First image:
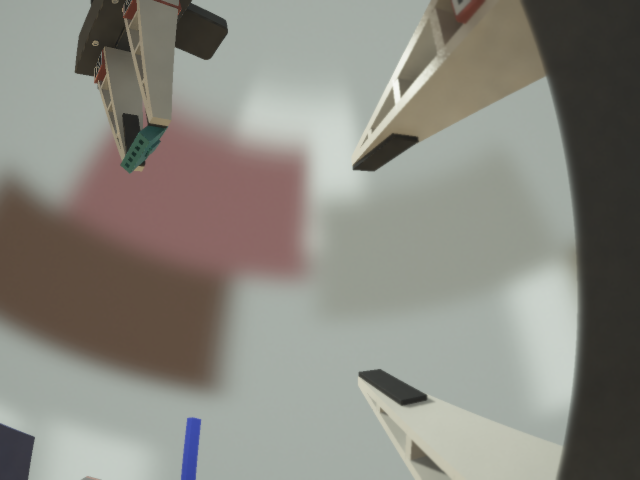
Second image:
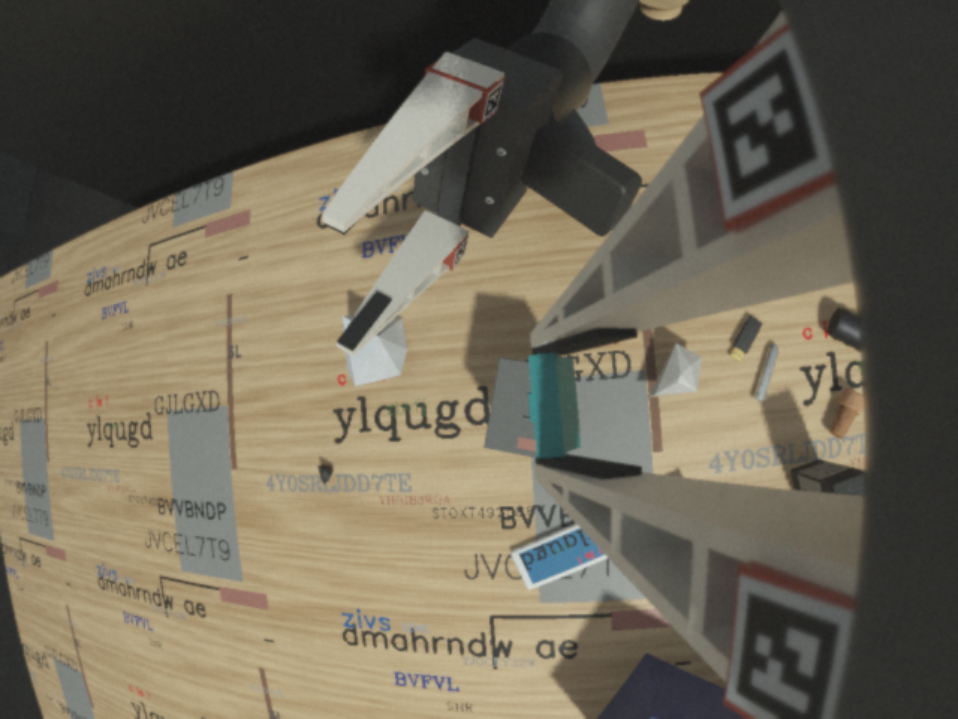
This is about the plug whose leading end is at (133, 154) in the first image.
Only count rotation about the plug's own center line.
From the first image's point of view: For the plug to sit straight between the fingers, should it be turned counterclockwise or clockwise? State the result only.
counterclockwise
